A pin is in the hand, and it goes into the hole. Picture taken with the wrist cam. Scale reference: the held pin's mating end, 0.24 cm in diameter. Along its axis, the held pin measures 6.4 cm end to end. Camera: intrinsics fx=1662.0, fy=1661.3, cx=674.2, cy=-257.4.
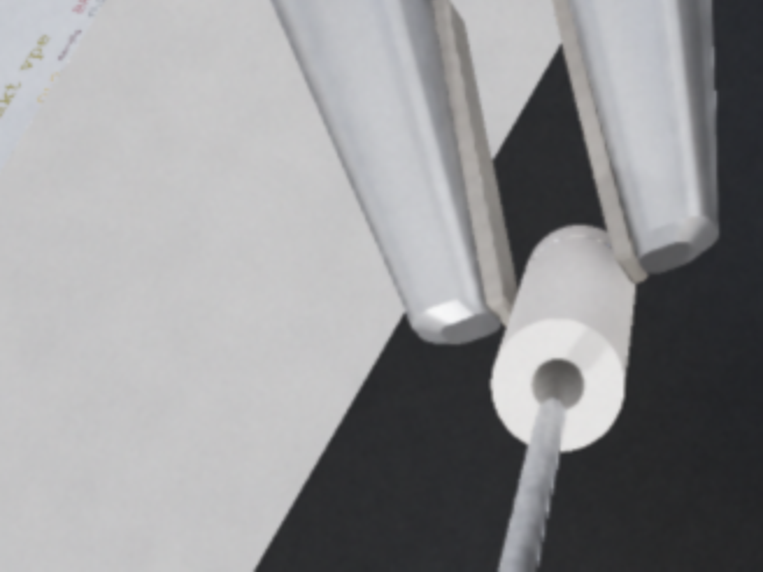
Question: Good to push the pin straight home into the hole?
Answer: Yes. It's lined up and straight, so slide it straight in.
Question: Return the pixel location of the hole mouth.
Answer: (557, 385)
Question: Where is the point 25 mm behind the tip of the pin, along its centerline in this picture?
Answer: (523, 546)
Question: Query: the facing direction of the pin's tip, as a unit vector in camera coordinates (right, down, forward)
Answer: [0.01, 0.00, 1.00]
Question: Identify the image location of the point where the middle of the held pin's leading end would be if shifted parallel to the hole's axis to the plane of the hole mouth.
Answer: (557, 385)
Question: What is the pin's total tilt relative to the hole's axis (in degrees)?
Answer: 0°
